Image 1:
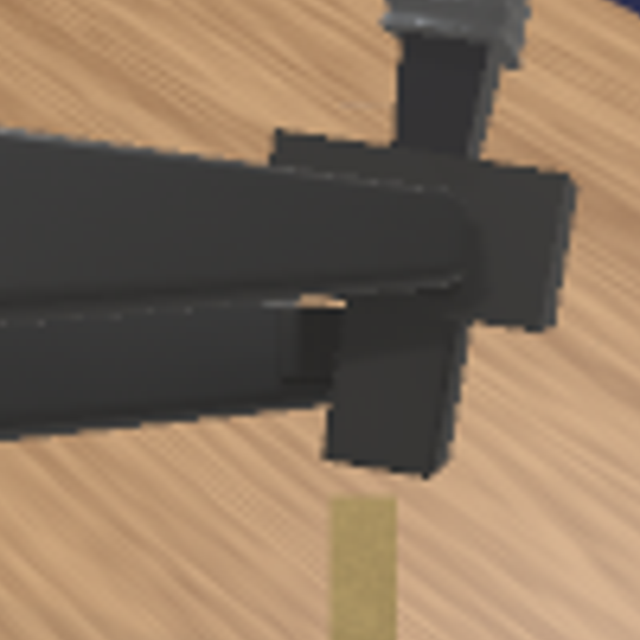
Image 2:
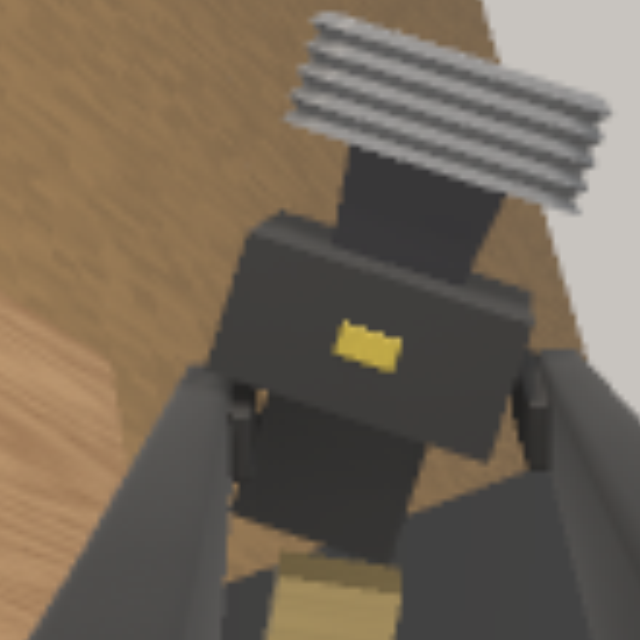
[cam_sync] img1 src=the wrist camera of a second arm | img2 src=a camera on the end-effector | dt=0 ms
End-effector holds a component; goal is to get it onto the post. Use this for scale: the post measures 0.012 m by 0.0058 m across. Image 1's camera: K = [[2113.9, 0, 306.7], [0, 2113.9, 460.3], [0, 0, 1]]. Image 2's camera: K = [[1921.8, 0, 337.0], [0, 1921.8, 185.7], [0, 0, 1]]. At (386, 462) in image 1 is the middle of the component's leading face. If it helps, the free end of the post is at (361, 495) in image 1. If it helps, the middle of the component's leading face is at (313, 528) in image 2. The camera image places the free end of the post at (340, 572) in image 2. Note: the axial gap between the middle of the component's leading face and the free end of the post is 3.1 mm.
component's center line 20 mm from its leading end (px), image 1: (422, 243)
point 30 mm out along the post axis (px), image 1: (361, 161)
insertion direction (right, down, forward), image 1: [0.00, 1.00, -0.03]
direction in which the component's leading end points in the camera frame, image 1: [-0.16, 0.98, 0.11]
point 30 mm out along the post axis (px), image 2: (395, 284)
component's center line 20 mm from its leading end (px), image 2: (375, 336)
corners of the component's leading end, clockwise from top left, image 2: (243, 490), (395, 542), (388, 568), (228, 514)
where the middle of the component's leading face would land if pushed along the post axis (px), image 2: (308, 556)
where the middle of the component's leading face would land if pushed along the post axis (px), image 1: (386, 496)
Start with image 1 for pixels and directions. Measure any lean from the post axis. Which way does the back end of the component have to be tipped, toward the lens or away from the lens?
Away from the lens
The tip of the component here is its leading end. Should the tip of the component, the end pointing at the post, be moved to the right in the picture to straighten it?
Yes
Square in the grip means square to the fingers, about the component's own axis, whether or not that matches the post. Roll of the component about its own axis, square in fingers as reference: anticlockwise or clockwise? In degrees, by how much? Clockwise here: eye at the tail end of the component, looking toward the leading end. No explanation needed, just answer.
6° clockwise
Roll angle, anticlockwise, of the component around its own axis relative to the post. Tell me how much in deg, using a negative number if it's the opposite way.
-9
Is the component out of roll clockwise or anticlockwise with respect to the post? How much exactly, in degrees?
9° clockwise
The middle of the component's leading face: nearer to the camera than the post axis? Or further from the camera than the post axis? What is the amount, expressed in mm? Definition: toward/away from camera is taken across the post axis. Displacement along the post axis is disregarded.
3.2 mm further
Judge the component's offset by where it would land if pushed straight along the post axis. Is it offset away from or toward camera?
Away
